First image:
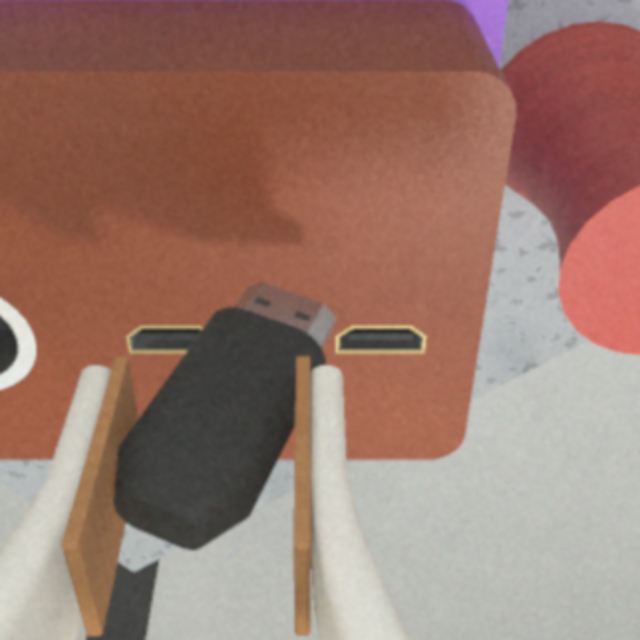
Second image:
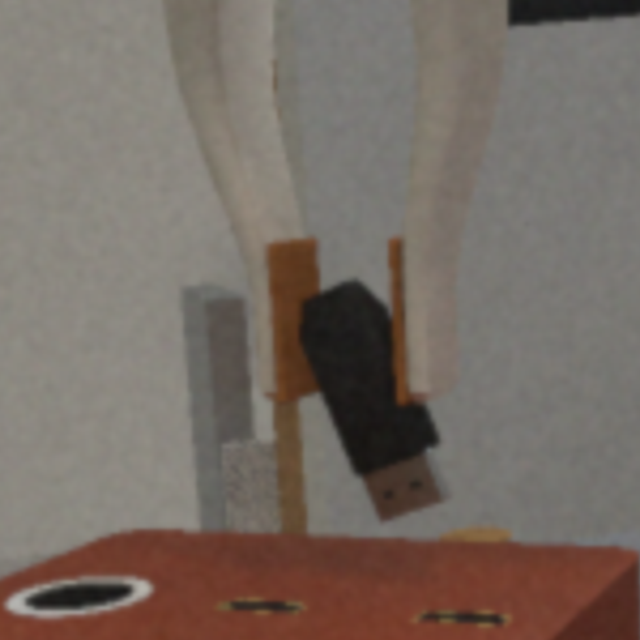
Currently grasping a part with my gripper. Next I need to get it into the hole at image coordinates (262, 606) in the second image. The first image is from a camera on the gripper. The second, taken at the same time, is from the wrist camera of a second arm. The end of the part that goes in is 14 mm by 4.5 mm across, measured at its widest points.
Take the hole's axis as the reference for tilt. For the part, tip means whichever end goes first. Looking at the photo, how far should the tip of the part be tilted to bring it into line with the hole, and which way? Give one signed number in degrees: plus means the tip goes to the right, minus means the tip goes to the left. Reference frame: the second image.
-18°
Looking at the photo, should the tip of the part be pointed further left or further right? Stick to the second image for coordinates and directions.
It should be pointed further left.
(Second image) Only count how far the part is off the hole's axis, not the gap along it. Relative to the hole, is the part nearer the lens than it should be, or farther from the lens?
Farther
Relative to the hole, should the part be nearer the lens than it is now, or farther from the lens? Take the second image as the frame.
Nearer
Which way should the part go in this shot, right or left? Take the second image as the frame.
It should go left.
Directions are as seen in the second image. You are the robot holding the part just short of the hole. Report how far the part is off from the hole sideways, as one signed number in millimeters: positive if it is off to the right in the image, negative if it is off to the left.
+27.4 mm
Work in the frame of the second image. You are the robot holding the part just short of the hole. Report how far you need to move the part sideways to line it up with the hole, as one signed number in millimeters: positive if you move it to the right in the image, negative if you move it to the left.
-27.4 mm
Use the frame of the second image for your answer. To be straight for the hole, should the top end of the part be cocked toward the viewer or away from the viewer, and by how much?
Toward the viewer, 8°
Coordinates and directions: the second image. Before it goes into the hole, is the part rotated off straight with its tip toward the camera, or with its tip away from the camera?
It's rotated with its tip toward the camera.
